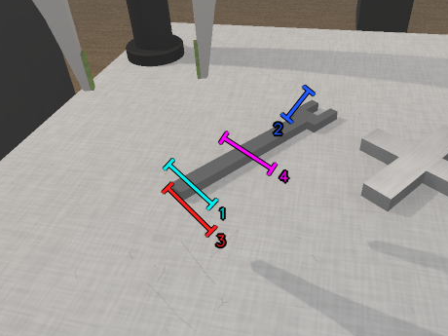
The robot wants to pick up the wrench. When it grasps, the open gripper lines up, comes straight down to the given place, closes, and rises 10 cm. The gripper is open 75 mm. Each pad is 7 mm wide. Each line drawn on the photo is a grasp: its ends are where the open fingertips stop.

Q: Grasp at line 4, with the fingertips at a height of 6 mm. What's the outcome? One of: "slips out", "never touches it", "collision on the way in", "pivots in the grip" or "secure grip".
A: secure grip
